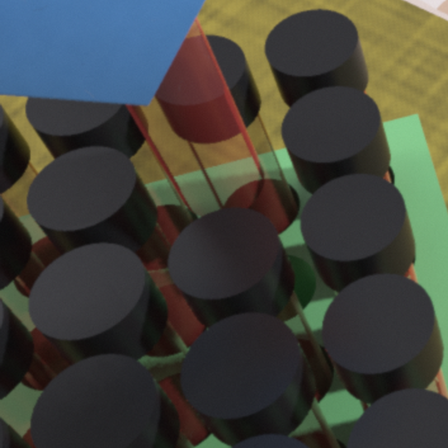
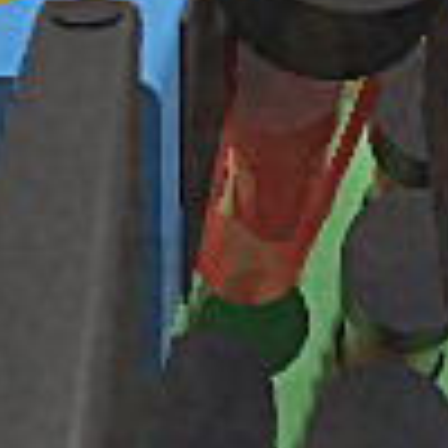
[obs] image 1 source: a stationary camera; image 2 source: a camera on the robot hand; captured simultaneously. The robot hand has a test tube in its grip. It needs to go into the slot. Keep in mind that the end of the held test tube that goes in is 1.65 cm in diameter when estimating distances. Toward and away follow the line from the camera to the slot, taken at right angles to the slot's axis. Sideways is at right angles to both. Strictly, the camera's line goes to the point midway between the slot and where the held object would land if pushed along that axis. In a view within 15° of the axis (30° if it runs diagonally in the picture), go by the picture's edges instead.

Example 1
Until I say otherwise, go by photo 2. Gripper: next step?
Tilt the test tube's back end 7 degrees left, pivoting on its bottom. Then slide it straight in.

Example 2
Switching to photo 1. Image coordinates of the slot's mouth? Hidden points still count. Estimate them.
(274, 289)

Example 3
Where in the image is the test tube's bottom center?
(223, 184)

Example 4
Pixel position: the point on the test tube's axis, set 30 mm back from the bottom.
(182, 104)

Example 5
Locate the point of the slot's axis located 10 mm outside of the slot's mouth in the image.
(264, 266)

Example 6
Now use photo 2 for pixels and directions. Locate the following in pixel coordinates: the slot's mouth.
(253, 323)

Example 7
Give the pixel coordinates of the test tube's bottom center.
(249, 248)

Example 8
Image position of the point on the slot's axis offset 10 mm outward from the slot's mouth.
(251, 308)

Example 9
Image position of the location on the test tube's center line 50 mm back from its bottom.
(288, 115)

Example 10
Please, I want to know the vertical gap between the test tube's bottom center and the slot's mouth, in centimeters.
4.35 cm

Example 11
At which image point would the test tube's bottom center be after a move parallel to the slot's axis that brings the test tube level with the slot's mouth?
(259, 323)

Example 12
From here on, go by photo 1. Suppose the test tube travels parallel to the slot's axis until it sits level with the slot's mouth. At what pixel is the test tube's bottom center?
(275, 292)
